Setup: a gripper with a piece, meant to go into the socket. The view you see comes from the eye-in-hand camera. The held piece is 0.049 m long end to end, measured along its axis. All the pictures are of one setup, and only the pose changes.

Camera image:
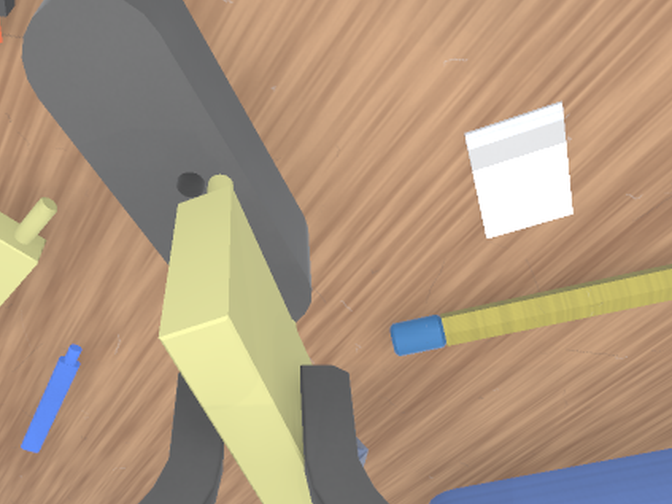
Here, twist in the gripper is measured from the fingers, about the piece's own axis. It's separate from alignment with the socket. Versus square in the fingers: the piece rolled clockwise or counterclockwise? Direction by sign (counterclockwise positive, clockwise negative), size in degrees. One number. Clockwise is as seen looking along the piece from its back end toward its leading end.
20.7
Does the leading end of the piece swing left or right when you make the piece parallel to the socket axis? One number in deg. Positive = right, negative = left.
1.8
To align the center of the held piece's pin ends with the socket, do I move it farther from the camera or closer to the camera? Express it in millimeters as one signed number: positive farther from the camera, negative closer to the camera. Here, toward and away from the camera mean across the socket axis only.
4.8
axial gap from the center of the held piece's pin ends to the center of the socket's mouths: 9.4 mm

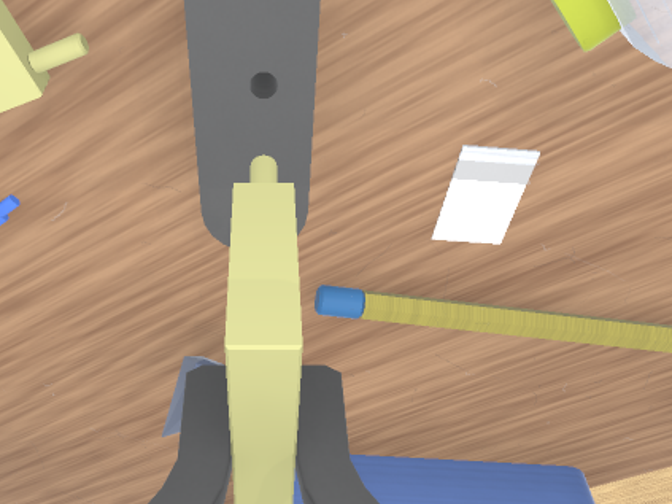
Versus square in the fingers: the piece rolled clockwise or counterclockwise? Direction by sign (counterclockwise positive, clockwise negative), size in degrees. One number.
0.0
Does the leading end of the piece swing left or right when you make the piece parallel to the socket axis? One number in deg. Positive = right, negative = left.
0.0
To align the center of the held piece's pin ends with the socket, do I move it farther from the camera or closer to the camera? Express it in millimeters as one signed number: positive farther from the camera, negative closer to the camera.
0.0
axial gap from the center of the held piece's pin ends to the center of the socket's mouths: 29.7 mm

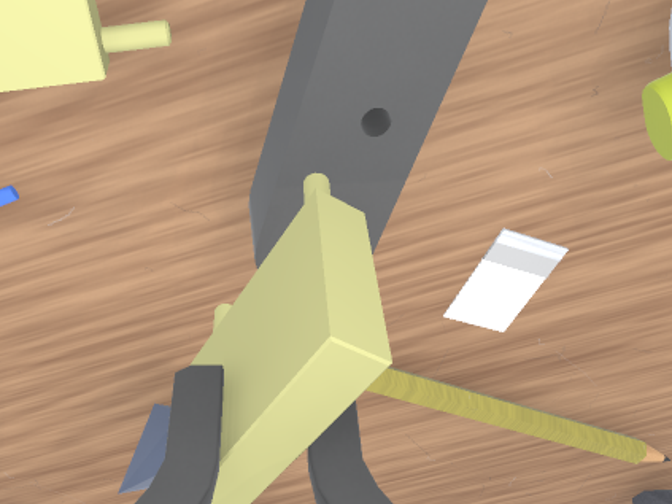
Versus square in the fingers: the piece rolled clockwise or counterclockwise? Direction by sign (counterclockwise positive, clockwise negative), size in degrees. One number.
-29.6
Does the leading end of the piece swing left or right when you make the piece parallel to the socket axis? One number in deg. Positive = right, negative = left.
-4.7
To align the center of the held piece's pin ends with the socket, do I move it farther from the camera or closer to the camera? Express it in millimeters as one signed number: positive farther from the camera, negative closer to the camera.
0.0
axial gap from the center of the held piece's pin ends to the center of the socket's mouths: 11.0 mm

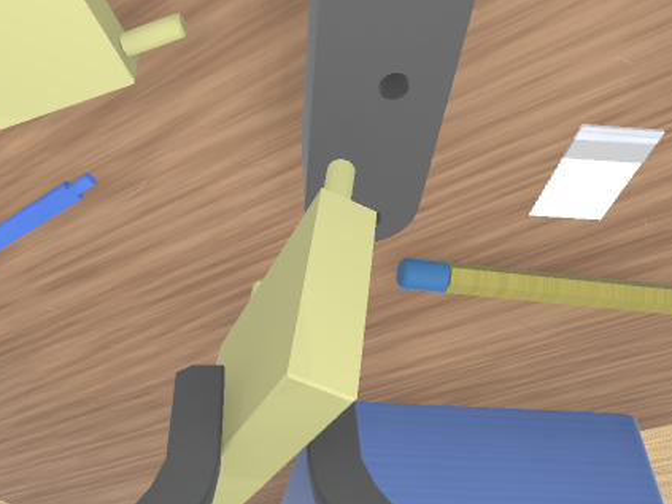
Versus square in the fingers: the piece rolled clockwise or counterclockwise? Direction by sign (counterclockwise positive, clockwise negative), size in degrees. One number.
-22.0
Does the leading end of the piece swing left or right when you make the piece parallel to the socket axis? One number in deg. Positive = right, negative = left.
-9.2
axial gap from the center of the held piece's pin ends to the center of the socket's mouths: 20.2 mm

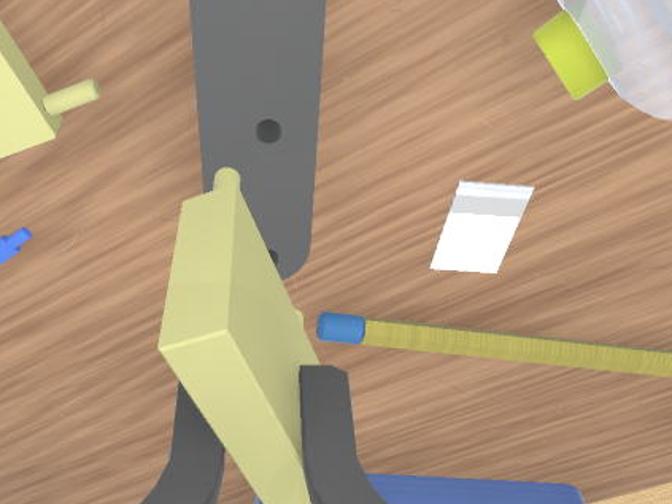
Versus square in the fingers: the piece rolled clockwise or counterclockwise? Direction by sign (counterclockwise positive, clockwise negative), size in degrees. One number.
20.8
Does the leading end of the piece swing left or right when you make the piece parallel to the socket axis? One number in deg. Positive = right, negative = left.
-0.2
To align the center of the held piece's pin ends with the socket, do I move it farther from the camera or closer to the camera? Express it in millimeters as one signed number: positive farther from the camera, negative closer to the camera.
7.8
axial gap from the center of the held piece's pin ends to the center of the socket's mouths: 28.9 mm

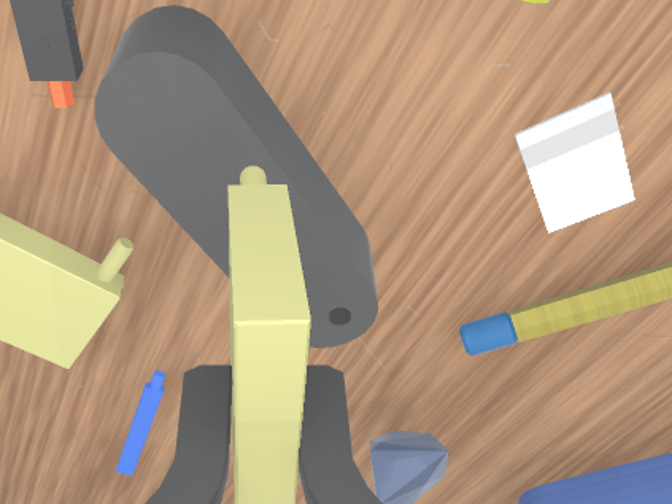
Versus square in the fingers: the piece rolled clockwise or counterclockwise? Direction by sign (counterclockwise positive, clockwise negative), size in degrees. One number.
-1.2
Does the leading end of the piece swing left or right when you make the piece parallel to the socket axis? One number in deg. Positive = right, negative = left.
5.0
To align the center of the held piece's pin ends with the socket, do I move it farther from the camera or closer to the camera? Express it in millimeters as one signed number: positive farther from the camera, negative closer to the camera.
13.3
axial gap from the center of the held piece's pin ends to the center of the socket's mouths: 13.3 mm

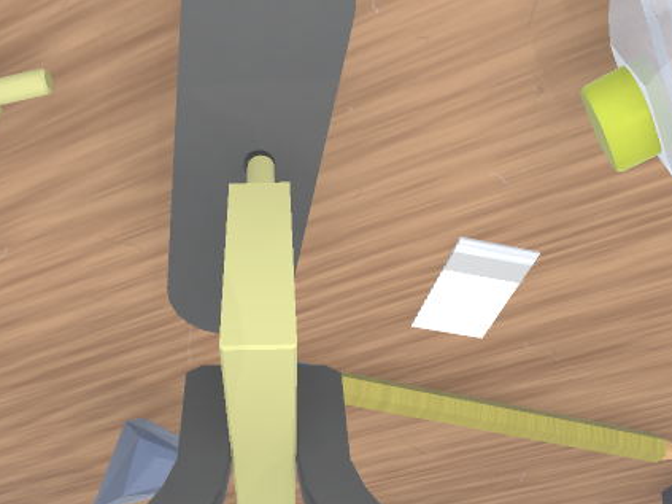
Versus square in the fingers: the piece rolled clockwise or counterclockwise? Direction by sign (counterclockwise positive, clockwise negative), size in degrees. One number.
1.6
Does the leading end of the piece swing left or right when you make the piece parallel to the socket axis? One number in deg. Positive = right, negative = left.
0.0
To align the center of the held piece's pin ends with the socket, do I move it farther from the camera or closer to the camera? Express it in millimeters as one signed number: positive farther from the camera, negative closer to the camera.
-0.1
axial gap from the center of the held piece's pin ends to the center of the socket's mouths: 0.1 mm

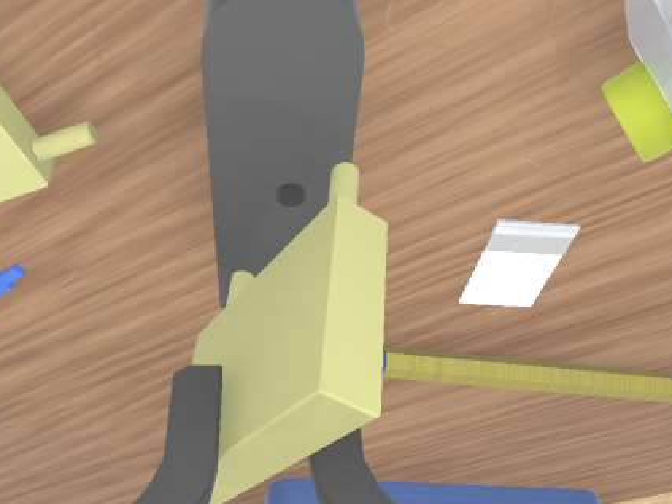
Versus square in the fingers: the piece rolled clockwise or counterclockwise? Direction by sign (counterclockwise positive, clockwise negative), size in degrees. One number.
-31.2
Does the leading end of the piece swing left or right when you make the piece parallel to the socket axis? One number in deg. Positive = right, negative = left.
-7.7
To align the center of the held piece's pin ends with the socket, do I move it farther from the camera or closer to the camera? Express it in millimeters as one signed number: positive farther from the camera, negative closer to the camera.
13.5
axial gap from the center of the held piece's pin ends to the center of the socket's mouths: 4.6 mm
